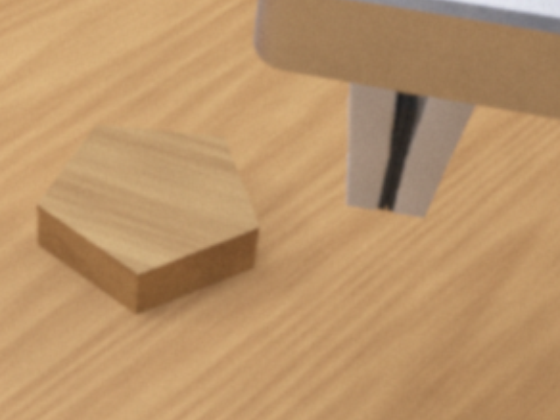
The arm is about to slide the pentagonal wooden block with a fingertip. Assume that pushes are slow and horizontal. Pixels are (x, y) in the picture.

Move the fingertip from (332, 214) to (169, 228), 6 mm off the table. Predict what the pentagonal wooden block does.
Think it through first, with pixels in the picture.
In the picture, it goes mostly left.
The center of mass is at (149, 211). Projected to the push's height, it's at (149, 218).
The push's line passes below the center of mass.
Pushing left, below the center of mass, turns it clockwise.
Answer: It slides, and turns clockwise by about 25° (seen from above).
